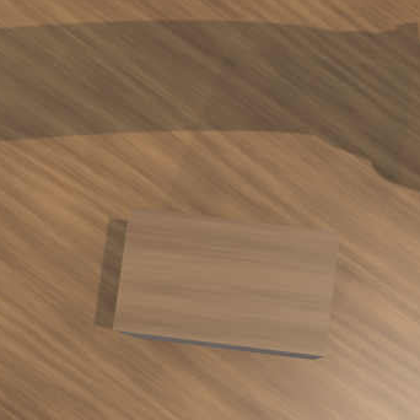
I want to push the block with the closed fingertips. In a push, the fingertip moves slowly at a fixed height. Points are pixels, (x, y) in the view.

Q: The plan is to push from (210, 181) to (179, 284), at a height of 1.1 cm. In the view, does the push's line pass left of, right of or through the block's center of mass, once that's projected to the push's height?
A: Left of it

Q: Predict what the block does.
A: It slides, and turns counterclockwise by about 45° (seen from above).
